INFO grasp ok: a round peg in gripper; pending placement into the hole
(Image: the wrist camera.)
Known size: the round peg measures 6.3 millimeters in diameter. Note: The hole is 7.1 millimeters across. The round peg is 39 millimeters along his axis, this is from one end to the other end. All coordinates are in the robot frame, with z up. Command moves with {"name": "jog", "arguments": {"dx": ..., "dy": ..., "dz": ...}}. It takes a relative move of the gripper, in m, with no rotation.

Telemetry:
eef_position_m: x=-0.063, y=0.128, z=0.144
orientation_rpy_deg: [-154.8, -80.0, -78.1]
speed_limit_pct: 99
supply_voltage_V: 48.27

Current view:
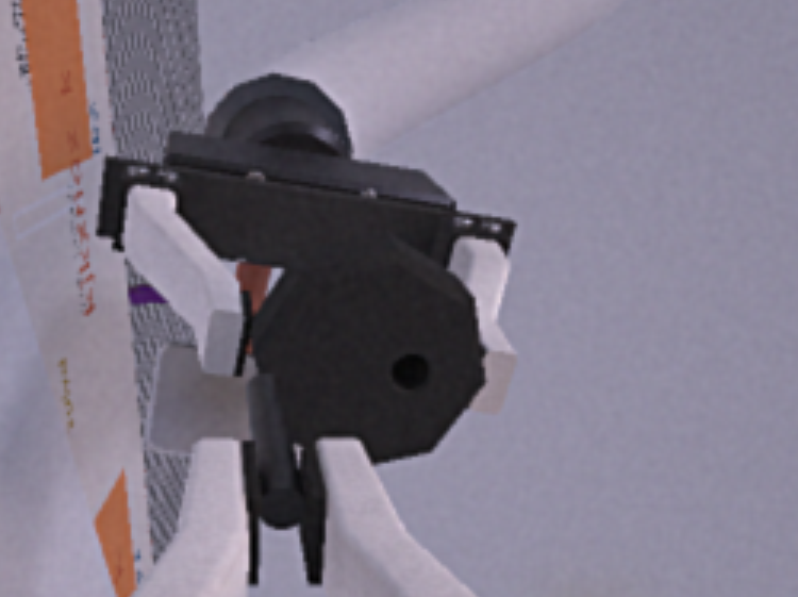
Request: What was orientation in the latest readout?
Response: [-154.8, -80.0, -78.1]
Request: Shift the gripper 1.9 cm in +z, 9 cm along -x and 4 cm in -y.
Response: {"name": "jog", "arguments": {"dx": -0.090, "dy": -0.040, "dz": 0.019}}
